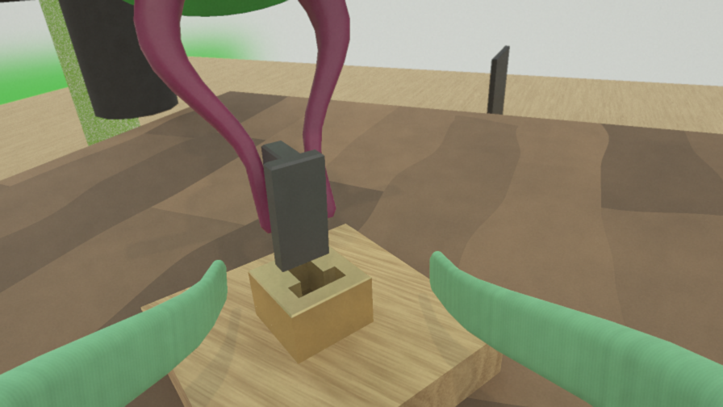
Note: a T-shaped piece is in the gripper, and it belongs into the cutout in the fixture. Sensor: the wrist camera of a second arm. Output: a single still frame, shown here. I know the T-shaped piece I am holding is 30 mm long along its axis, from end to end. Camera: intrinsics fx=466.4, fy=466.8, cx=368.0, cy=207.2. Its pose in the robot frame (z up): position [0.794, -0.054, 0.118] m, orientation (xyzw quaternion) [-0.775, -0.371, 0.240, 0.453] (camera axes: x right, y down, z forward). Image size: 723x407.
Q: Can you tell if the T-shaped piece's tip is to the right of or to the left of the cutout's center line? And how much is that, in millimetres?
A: left, 3.3 mm

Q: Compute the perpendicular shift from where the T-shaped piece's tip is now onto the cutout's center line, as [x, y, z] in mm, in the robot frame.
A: [-2.8, 5.1, 0.0]

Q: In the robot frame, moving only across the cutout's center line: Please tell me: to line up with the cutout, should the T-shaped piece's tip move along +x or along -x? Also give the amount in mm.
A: -x, 2.8 mm

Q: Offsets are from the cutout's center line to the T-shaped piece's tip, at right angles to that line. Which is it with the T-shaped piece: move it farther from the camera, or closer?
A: Move it farther from the camera, 4.8 mm.

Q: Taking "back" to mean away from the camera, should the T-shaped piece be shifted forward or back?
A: back

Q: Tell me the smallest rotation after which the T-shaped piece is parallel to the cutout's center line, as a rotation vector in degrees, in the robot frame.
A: [1, -3, 0]

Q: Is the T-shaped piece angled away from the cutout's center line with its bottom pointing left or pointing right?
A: left

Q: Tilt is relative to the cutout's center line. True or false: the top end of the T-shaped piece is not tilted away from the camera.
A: True

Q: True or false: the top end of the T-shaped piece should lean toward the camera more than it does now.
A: False

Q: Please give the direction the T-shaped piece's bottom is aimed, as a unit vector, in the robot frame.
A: [-0.05, -0.01, -1.00]
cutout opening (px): (308,273)
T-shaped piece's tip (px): (293,251)
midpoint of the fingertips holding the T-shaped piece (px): (301,225)
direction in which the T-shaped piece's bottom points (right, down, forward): [0.00, 0.86, 0.51]
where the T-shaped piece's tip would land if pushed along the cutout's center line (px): (298,285)
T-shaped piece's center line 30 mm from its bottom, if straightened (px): (280,149)
